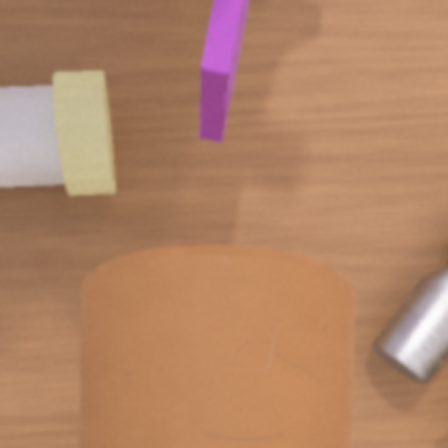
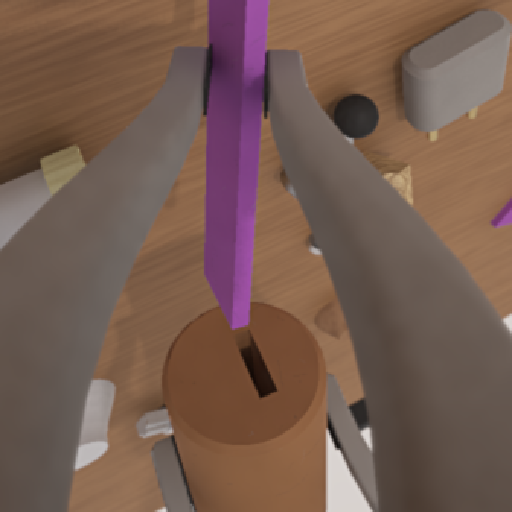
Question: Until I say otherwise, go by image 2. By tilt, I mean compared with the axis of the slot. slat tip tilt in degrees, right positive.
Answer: -7.9
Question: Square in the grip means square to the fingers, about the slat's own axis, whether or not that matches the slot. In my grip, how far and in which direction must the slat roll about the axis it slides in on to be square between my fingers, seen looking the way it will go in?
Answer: 22.7° clockwise
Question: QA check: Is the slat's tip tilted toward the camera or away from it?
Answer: The tip is tilted 7.2° toward the camera.
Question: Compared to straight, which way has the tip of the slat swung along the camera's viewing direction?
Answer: Toward the camera
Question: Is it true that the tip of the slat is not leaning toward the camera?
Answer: No
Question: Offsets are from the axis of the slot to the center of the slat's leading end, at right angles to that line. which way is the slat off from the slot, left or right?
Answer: left
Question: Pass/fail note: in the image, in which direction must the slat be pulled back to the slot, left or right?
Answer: Right
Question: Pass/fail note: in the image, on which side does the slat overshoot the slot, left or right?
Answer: Left
